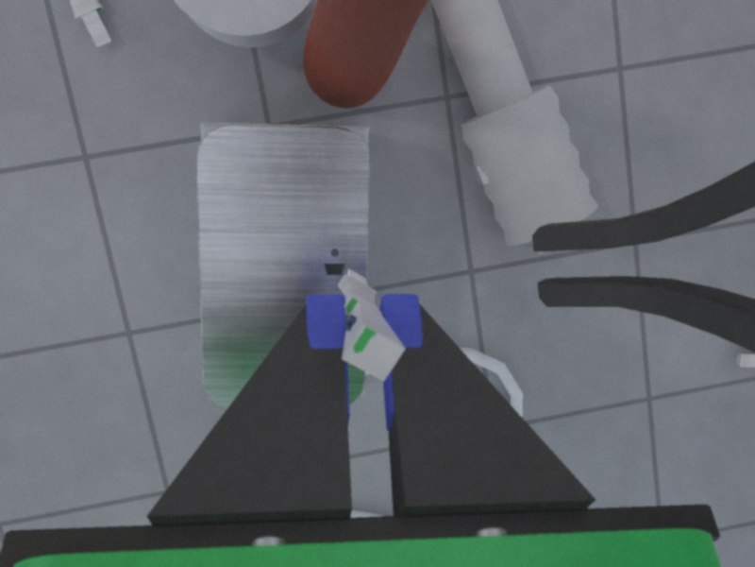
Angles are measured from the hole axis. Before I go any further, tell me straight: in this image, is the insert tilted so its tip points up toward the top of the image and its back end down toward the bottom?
Yes

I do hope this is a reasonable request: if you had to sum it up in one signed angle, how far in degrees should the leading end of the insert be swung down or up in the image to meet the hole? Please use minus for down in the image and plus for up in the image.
-6°

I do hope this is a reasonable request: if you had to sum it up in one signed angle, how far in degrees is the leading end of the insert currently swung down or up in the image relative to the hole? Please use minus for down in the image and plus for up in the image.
+6°

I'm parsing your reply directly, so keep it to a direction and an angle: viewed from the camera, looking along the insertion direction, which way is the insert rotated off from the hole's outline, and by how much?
clockwise 30°

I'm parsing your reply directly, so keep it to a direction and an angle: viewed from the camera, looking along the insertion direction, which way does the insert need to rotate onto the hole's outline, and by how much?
counterclockwise 30°

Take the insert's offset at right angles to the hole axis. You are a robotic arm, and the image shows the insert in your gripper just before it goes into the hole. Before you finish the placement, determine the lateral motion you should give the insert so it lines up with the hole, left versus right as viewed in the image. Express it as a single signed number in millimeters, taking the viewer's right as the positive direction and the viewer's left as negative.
-4 mm

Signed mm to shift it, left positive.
4 mm
